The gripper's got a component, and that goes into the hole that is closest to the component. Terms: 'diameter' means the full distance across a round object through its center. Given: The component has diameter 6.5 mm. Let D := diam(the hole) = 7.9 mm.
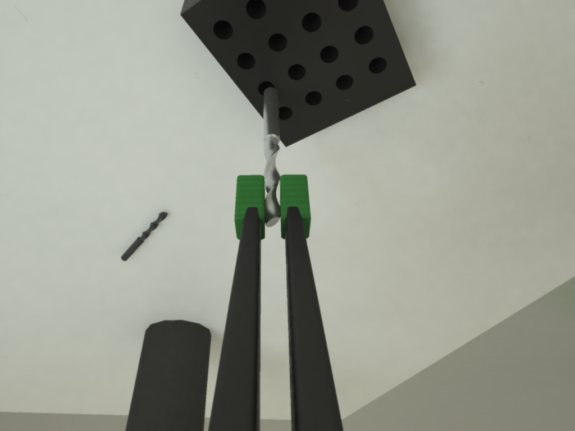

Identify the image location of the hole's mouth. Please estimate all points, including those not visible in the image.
[266, 88]
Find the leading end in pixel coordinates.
[270, 92]
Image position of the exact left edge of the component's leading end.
[265, 92]
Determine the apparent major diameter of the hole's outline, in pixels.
17 px
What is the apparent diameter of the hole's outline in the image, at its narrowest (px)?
15 px
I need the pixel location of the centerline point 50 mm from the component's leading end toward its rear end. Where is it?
[272, 169]
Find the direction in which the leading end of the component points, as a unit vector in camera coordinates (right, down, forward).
[-0.04, -0.77, 0.64]
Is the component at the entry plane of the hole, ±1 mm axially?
Yes
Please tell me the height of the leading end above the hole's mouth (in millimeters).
0.2 mm
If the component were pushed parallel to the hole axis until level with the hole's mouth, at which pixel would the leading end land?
[270, 92]
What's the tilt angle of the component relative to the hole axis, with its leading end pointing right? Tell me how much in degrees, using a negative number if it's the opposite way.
0
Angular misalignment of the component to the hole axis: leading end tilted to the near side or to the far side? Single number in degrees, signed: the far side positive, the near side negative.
0
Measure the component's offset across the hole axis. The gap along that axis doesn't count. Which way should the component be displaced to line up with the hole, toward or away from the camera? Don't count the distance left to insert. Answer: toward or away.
toward
